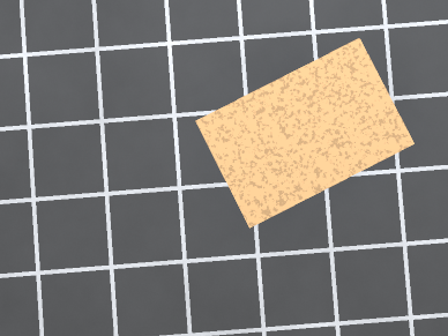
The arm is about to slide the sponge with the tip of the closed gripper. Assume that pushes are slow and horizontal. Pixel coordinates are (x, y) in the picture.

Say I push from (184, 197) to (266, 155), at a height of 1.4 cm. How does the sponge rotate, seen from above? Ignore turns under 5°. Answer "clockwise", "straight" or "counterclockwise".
straight
